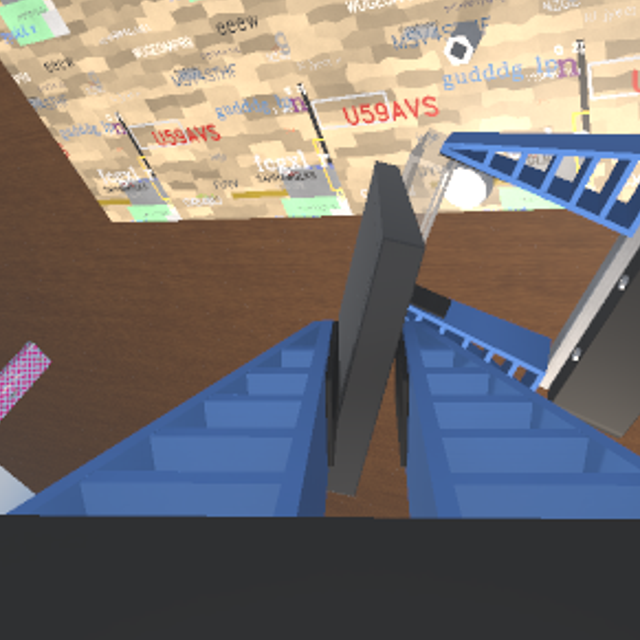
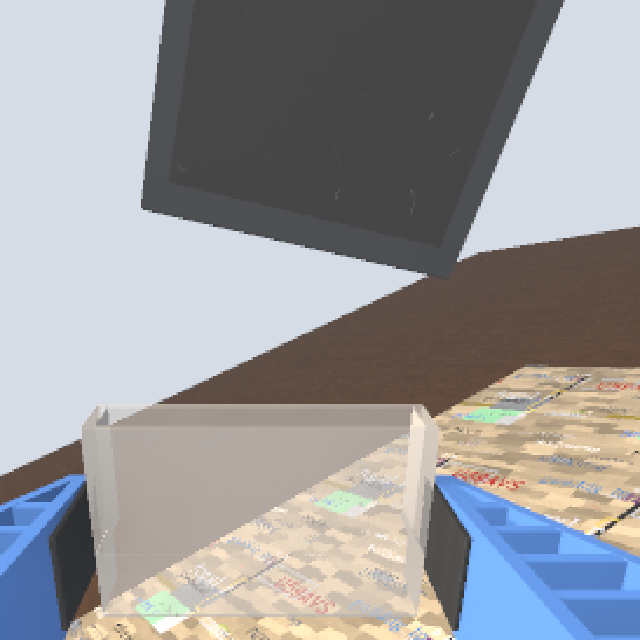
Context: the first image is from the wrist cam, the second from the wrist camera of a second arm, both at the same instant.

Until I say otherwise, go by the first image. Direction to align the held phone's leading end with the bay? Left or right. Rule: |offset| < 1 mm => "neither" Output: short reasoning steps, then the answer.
Leading end at x=367, y=242, bay at x=401, y=237
Gap along the axis ≈ 29.0 mm
Pushed straight in, it lands at x=388, y=213
Its miss has a component of 14.2 px left
Scale that way ≈ 2.57 px/mm
Offset = 14.2 / 2.57 = 5.5 mm
Final answer: Right
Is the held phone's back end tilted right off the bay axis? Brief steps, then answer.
Leading end at x=367, y=242
50 mm back along its center line: x=367, y=287
If it were straight, that would be at x=319, y=310
The difference has a component of 46.0 px right
At about 3.49 px/mm, that's 46.0 / 3.49 = 13.2 mm
Its back end leans asin(13.2 / 50) = 15° that way, so its leading end points left
Final answer: Yes
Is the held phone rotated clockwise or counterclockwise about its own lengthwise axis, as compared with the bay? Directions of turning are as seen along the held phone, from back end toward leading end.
Counterclockwise
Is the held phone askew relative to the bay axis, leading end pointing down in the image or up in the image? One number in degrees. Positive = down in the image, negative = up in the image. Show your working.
Leading end at x=367, y=242
50 mm back along its center line: x=367, y=287
If it were straight, that would be at x=319, y=310
The difference has a component of 26.3 px up in the image
At about 3.21 px/mm, that's 26.3 / 3.21 = 8.2 mm
Its back end leans asin(8.2 / 50) = 9° that way, so its leading end points down in the image
Final answer: 9
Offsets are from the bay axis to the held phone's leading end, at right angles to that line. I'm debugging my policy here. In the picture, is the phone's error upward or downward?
Upward
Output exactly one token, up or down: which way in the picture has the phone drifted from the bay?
up
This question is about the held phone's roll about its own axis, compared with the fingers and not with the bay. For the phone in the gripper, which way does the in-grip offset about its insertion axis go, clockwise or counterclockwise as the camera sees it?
clockwise
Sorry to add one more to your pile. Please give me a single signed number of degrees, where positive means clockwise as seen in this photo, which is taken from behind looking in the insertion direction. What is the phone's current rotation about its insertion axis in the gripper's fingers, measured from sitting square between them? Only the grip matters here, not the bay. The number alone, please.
14
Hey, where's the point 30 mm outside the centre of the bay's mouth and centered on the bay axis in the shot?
x=381, y=269
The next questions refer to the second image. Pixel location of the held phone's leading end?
x=299, y=239
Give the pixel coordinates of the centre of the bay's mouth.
x=260, y=416
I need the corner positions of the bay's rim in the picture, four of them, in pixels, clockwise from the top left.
x=107, y=407, x=412, y=407, x=425, y=425, x=95, y=425
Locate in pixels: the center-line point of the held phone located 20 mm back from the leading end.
x=334, y=108
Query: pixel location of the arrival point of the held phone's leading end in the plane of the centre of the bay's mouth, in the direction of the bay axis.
x=295, y=403
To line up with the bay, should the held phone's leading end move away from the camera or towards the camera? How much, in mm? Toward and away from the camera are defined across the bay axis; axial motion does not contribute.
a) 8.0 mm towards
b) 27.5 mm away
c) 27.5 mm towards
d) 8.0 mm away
a
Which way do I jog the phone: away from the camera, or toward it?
toward
